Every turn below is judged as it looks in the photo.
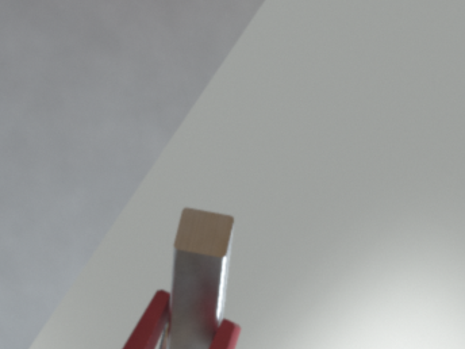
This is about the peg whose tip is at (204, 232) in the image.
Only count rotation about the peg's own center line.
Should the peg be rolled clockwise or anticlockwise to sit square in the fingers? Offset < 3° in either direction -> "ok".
Clockwise
